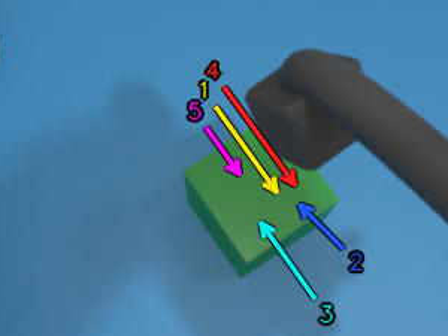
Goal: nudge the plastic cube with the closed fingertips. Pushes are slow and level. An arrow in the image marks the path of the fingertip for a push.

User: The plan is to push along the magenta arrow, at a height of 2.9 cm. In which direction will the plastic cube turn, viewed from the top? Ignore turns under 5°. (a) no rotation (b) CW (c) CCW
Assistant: a

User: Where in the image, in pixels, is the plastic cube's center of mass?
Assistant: [256, 201]
